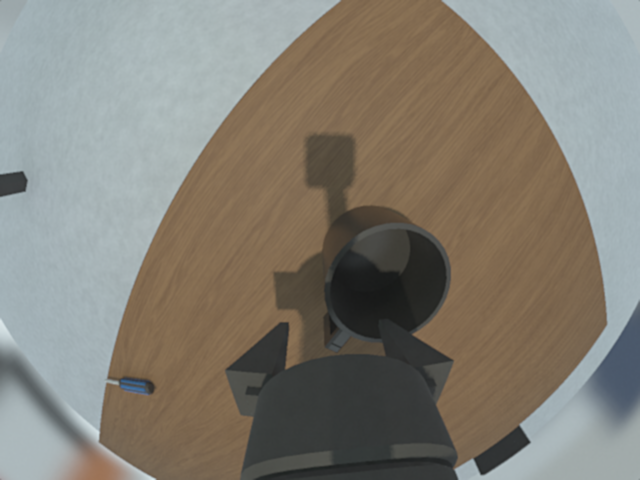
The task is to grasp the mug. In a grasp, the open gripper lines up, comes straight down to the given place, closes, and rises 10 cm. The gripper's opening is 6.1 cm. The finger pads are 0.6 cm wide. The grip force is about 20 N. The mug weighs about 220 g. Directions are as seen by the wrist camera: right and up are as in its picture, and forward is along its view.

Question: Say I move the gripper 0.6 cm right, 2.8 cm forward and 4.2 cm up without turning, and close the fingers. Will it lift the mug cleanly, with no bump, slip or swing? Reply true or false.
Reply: true

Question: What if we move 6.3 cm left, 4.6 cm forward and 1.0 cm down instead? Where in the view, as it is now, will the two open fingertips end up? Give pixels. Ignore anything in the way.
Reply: [226, 314] and [293, 316]

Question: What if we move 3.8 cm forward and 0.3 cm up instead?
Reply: [294, 306] and [368, 304]

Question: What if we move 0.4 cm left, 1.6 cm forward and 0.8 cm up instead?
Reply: [286, 307] and [369, 306]

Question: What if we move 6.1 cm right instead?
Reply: [378, 324] and [455, 315]
